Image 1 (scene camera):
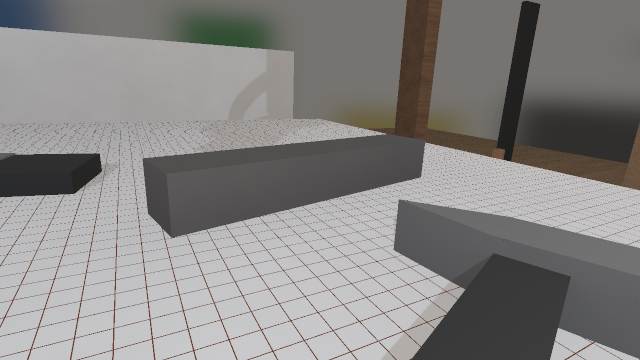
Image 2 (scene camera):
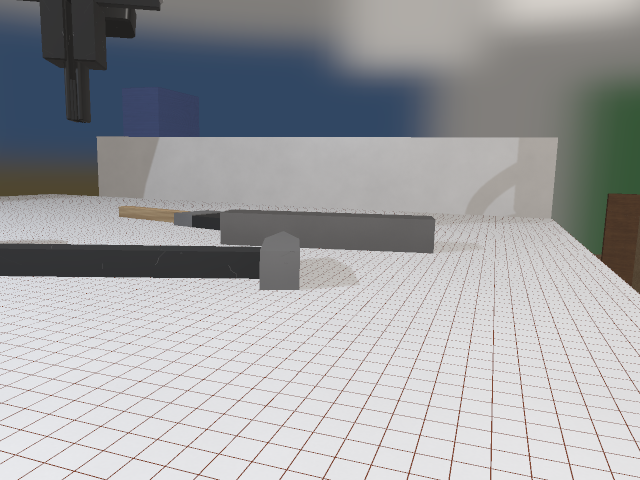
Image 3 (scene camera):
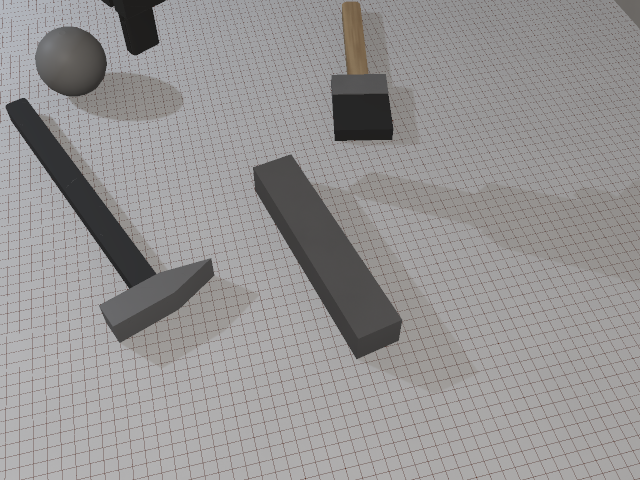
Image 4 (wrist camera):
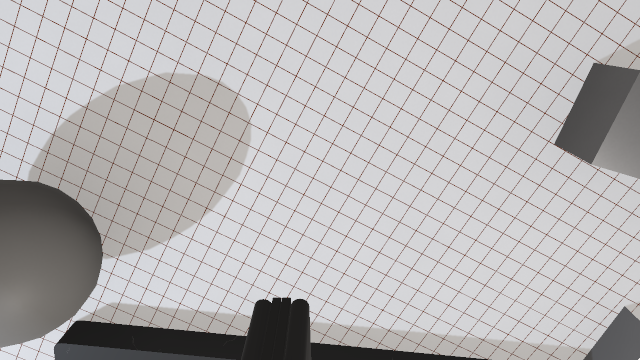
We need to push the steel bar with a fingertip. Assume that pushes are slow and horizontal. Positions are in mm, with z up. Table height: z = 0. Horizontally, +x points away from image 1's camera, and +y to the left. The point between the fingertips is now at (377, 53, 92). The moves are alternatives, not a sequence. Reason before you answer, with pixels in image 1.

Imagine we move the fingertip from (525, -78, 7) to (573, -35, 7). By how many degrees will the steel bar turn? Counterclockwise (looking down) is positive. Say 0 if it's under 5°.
Center of mass: (313, 169)
Path: (384, 187) to (307, 164)
Looking along the push, its line passes 22 mm right of the center of mass.
Pushing on the right turns it counterclockwise.
Answer: 37

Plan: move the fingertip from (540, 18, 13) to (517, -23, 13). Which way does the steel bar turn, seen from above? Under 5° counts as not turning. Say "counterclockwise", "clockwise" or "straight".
Center of mass: (313, 169)
Path: (215, 163) to (280, 176)
Looking along the push, its line passes 24 mm right of the center of mass.
Pushing on the right turns it counterclockwise.
Answer: counterclockwise
